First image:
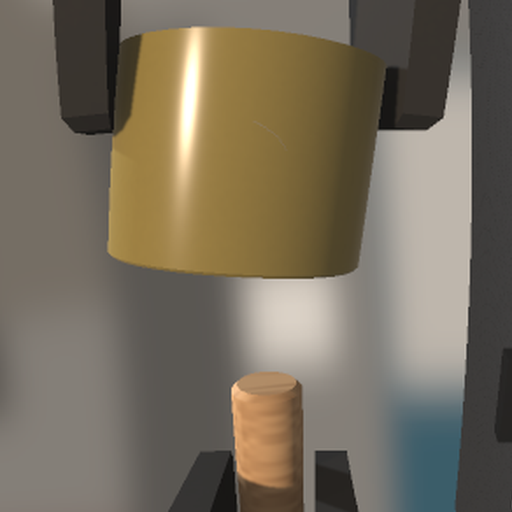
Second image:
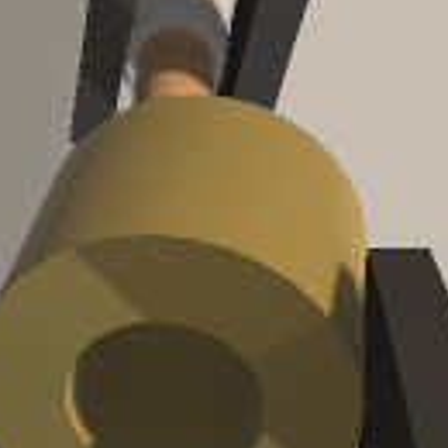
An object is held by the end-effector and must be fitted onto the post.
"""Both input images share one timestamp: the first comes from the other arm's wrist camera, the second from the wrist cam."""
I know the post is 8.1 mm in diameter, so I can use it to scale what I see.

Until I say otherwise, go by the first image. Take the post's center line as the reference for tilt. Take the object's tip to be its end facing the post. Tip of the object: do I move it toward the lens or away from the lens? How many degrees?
Away from the lens, 3°
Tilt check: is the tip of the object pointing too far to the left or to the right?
left
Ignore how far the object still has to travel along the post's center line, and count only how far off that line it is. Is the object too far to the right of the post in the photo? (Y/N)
N
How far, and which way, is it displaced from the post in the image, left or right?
3.0 mm left
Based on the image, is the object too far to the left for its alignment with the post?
Yes
